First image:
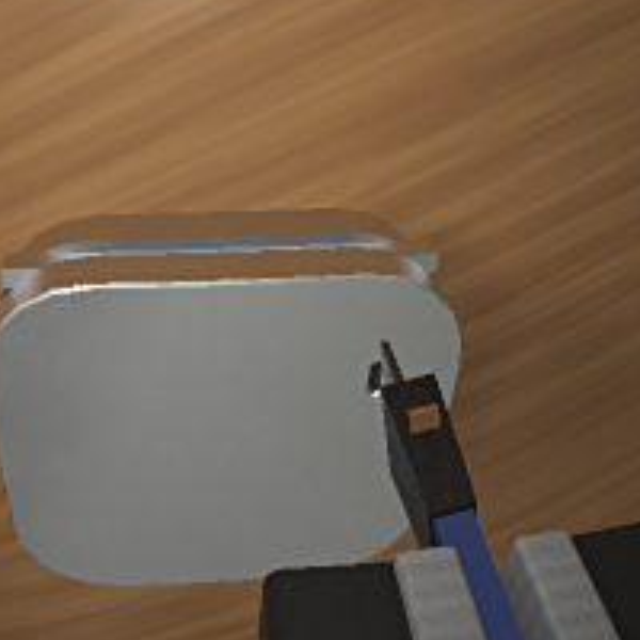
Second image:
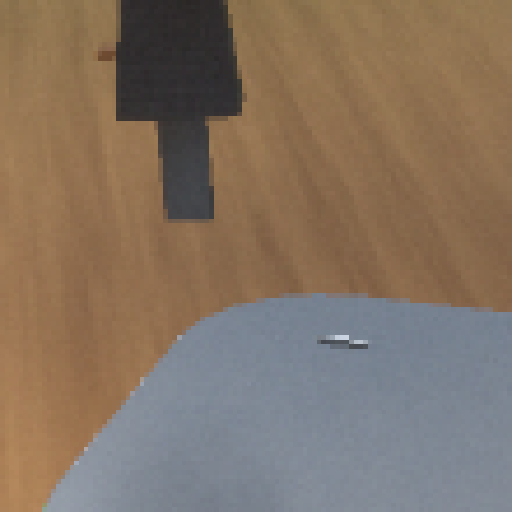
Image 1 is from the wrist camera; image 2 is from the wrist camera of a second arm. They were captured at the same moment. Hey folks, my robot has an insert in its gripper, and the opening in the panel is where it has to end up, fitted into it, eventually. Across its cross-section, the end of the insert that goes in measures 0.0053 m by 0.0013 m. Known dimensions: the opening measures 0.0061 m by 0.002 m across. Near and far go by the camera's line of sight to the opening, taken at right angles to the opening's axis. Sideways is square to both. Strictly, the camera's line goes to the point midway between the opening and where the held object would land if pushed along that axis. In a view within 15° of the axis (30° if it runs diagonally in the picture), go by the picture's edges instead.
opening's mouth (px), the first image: (375, 379)
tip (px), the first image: (386, 357)
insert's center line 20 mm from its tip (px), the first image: (431, 478)
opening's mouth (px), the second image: (342, 342)
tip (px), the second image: (190, 219)
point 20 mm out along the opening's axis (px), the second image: (344, 166)
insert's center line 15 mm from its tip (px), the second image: (178, 83)
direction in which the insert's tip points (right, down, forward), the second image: [0.07, 0.88, 0.47]
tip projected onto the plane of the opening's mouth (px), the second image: (193, 344)
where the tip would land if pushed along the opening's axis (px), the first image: (355, 291)

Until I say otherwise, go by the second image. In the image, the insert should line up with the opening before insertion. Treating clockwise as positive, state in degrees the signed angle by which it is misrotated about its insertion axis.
-13°

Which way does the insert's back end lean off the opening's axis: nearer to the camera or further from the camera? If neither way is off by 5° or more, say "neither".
neither

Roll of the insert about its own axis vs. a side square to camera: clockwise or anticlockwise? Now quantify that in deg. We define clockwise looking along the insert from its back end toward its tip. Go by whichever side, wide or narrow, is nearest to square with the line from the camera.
Can't tell exactly from this view: probably between 25° clockwise and 18° anticlockwise. I'd look again from closer, or from another side.
